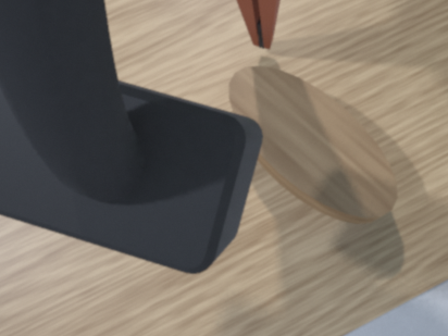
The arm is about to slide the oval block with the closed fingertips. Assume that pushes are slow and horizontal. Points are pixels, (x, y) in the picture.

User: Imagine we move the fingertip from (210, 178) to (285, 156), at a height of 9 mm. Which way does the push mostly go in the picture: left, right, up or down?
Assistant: right

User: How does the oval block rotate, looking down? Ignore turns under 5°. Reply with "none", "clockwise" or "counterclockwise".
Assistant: none
